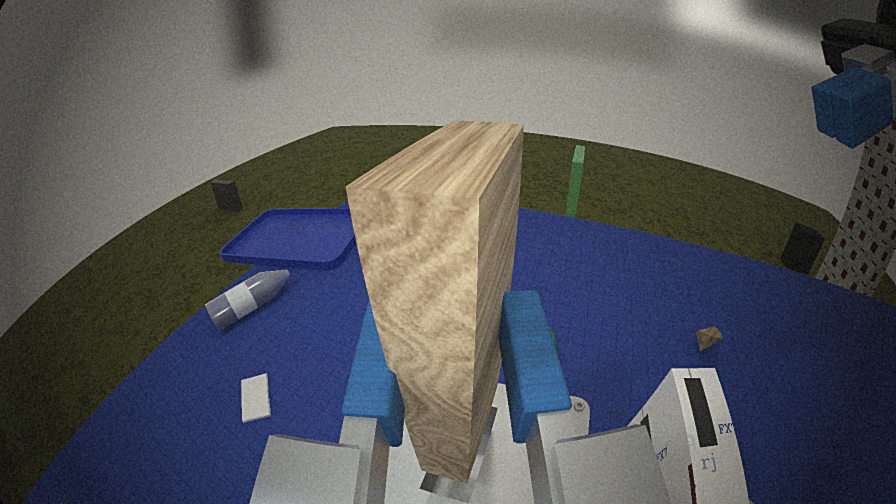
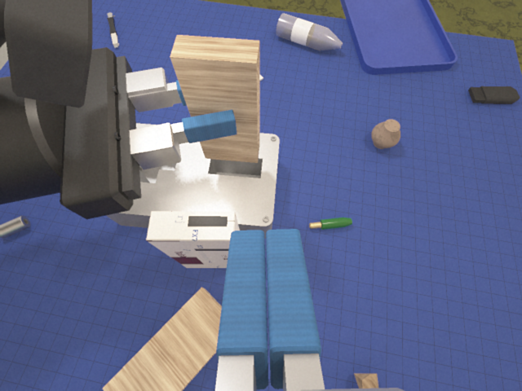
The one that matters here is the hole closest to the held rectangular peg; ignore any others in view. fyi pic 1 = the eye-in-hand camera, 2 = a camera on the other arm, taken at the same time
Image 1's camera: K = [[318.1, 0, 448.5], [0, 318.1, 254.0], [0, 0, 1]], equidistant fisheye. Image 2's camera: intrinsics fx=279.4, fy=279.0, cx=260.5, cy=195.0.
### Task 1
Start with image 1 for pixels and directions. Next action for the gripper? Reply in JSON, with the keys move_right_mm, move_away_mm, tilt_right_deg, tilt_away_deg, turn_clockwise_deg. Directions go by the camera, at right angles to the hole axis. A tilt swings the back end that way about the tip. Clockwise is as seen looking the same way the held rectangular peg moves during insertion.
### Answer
{"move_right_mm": -0.6, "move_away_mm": 0.5, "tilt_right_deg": 0, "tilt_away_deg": 0, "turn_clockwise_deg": 0}
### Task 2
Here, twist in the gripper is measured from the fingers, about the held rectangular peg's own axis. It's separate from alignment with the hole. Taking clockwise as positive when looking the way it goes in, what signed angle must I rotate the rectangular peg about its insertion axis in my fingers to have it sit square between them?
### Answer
-19°
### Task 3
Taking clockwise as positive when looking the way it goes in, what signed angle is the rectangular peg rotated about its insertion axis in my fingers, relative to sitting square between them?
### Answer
19°
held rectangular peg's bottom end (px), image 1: (463, 425)
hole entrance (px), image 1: (461, 447)
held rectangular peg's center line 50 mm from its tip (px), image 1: (463, 333)
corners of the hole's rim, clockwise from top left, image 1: (455, 397), (497, 407), (468, 503), (419, 488)
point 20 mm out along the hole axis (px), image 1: (461, 427)
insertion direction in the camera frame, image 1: [0.04, 0.83, 0.56]
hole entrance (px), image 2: (235, 166)
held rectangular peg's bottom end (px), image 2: (232, 152)
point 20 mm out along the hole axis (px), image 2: (233, 153)
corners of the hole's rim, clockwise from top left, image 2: (211, 154), (262, 158), (260, 178), (207, 173)
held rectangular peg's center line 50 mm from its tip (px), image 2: (225, 109)
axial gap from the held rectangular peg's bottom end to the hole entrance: 23.1 mm
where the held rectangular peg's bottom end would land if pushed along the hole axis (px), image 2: (235, 166)
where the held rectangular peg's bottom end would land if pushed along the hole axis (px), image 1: (463, 448)
